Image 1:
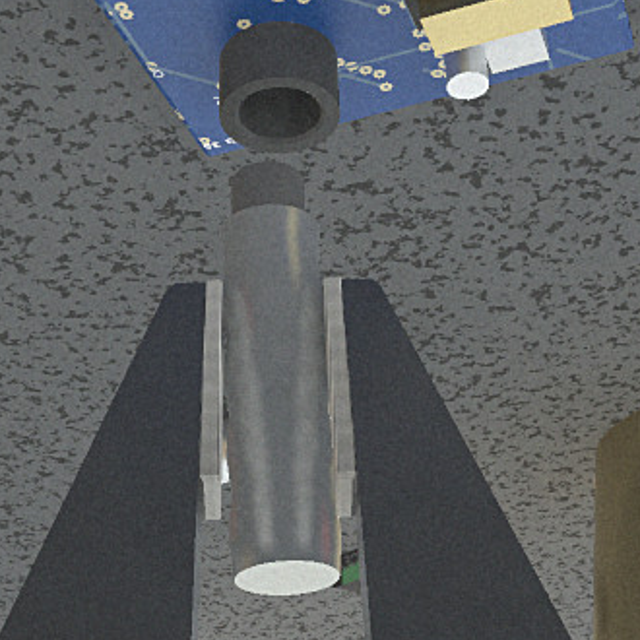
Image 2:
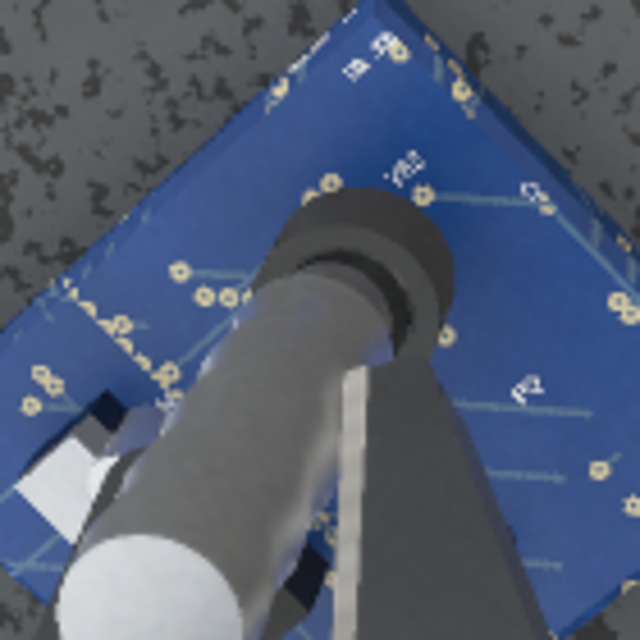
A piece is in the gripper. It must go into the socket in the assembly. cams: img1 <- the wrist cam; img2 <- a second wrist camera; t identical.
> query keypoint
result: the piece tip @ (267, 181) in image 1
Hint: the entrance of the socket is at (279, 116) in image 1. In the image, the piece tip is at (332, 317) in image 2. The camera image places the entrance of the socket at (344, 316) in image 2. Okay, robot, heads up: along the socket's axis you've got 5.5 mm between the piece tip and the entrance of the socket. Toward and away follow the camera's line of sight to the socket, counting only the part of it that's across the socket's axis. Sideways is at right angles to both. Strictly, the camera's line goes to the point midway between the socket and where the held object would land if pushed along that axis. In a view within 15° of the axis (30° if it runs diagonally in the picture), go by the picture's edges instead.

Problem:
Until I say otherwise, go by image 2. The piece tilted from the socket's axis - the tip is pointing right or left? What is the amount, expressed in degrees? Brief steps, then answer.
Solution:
Tip at (332, 317)
30 mm back along its center line: (181, 570)
If it were straight, that would be at (206, 585)
The difference has a component of 29.2 px left
At about 23.95 px/mm, that's 29.2 / 23.95 = 1.2 mm
Its back end leans asin(1.2 / 30) = 2° that way, so its tip points right
Answer: 2° right
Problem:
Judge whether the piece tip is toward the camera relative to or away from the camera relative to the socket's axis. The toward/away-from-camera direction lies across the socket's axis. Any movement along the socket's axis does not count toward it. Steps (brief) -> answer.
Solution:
Image 2: tip at (332, 317), socket at (344, 316)
Image 1: tip at (267, 181), socket at (279, 116)
Let g be the gap along the axis, d the offset away from image 2's camera, and s the offset to the right in image 2
s ≈ -0.5 mm
In image 2 it looks 0.3 mm out along the axis: 0.41 g + 0.91 d = 0.3
In image 1 it looks 5.4 mm out along the axis: 0.78 g - 0.42 d - 0.46 s = 5.4
Solving: g = 5.5 mm, d = -2.1 mm
Answer: Toward
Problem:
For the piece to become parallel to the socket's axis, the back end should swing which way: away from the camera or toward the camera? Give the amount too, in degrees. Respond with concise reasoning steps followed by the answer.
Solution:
Tip at (332, 317)
30 mm back along its center line: (181, 570)
If it were straight, that would be at (206, 585)
The difference has a component of 2.2 px toward the camera
At about 20.99 px/mm, that's 2.2 / 20.99 = 0.1 mm
Its back end leans asin(0.1 / 30) = 0° that way
Answer: 0°
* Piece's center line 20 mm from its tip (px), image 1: (277, 394)
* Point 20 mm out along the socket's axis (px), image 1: (285, 317)
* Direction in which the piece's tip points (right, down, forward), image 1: [-0.05, -0.87, 0.49]
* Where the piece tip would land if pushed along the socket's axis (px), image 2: (350, 278)
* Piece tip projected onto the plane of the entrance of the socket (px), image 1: (266, 130)
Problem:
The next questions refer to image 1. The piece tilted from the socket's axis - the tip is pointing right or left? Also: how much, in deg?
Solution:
1° left
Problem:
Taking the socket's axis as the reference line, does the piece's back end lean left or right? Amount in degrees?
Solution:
1° right
